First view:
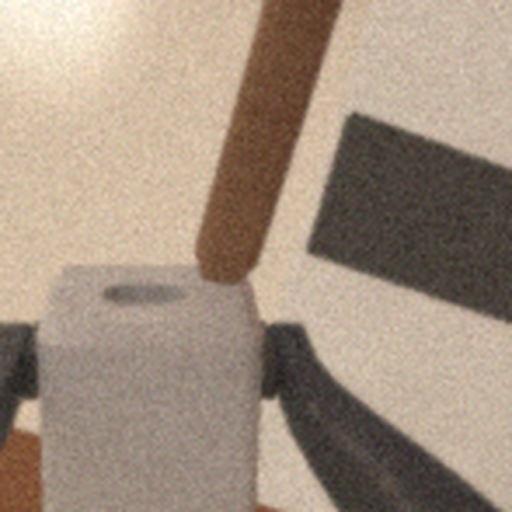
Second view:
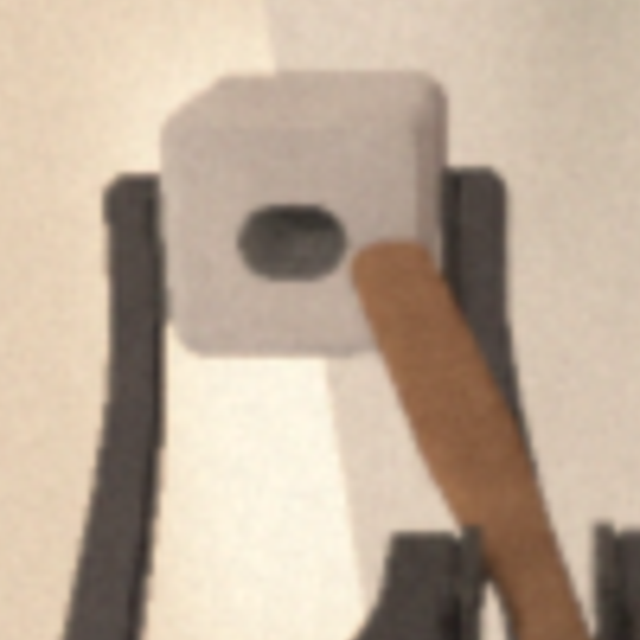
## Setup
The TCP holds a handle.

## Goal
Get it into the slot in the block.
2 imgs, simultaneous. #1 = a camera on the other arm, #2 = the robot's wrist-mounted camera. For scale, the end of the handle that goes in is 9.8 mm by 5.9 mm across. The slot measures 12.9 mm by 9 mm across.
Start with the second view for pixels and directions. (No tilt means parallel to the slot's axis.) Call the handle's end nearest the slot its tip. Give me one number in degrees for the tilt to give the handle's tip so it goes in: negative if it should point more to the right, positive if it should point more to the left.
-13°
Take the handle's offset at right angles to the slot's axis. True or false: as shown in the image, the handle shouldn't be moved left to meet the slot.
False
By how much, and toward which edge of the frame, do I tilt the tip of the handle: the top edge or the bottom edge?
11° toward the bottom edge
